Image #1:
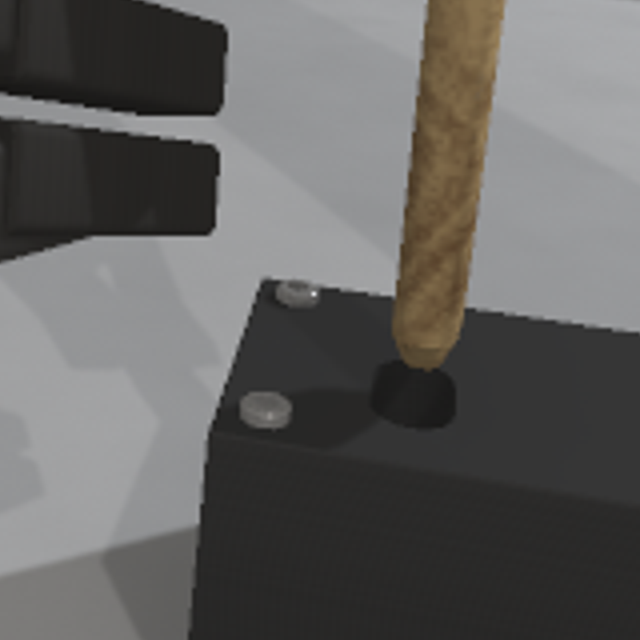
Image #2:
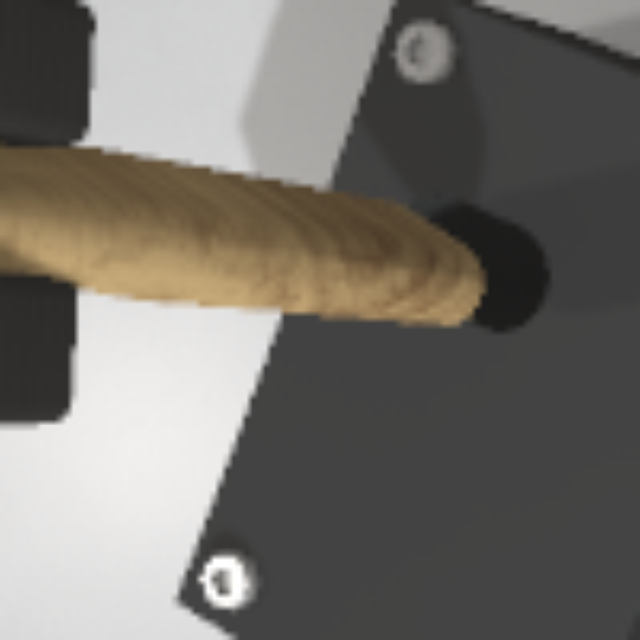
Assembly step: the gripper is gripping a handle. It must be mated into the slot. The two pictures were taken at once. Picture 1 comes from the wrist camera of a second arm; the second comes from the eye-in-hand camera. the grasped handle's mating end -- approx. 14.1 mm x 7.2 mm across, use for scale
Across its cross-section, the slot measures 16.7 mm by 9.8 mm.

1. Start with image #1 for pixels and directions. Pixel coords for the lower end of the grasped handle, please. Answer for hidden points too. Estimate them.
(424, 352)
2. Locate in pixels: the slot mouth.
(412, 393)
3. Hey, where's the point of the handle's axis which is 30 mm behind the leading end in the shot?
(455, 100)
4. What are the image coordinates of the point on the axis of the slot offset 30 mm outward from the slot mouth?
(453, 149)
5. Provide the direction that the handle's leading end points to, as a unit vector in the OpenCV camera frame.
[-0.02, 0.92, 0.38]
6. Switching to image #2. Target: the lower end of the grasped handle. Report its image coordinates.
(435, 265)
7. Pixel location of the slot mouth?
(467, 261)
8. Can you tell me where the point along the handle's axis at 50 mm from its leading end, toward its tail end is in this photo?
(95, 220)
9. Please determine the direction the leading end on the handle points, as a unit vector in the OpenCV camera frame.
[0.65, 0.01, 0.76]
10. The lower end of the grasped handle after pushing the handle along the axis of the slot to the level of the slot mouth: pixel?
(463, 266)
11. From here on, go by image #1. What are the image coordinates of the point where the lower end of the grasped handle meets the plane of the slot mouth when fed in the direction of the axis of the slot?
(417, 394)
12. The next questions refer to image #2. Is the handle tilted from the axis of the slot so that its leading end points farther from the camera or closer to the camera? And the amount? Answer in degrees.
0°
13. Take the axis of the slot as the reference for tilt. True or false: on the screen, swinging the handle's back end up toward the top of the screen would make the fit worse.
True
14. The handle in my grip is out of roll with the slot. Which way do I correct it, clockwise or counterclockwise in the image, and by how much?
Counterclockwise, by 7°.
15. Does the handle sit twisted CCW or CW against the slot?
It sits twisted 7° CW.
